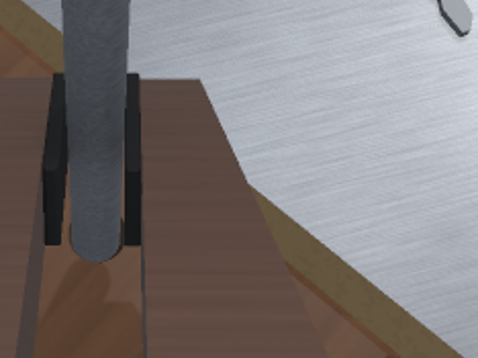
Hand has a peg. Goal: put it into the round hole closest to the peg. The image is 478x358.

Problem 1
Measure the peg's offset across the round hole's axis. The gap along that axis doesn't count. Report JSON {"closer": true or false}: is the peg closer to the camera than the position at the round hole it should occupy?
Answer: {"closer": true}
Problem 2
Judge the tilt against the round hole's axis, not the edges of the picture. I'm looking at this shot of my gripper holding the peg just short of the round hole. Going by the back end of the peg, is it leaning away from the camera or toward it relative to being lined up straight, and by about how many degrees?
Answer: Away from the camera, 7°
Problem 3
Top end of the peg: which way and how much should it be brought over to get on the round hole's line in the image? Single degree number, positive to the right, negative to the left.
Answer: -2°
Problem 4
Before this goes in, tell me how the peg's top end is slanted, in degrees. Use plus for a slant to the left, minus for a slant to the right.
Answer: -2°
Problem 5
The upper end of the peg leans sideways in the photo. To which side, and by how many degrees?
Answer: Right, 2°
